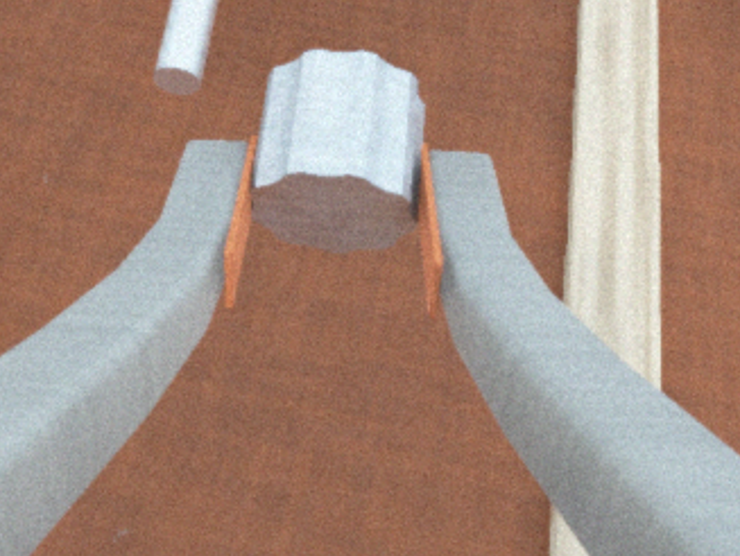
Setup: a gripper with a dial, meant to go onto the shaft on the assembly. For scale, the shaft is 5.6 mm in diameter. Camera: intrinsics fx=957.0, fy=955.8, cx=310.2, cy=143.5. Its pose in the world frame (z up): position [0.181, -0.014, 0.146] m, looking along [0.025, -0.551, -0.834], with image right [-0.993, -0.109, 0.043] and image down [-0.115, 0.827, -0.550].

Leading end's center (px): (344, 95)
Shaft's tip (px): (176, 81)
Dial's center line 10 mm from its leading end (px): (336, 169)
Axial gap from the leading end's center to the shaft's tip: 0 mm
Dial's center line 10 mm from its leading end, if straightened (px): (336, 169)
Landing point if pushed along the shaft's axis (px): (345, 94)
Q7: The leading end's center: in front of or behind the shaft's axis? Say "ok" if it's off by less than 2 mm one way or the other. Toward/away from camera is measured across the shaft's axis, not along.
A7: In front
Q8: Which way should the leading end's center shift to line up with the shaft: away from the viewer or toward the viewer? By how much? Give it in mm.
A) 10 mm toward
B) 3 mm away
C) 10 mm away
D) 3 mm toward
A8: B
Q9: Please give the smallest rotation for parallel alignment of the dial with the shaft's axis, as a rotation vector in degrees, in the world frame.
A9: [0, 0, 0]
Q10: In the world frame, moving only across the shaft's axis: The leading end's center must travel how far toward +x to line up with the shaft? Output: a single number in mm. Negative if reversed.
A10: 20
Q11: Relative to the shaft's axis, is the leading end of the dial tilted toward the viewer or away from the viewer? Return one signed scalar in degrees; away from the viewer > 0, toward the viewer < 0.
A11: 0
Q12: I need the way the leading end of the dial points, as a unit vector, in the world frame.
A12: [0.00, -1.00, 0.03]
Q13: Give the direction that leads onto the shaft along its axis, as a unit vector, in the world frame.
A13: [0.00, -1.00, 0.03]
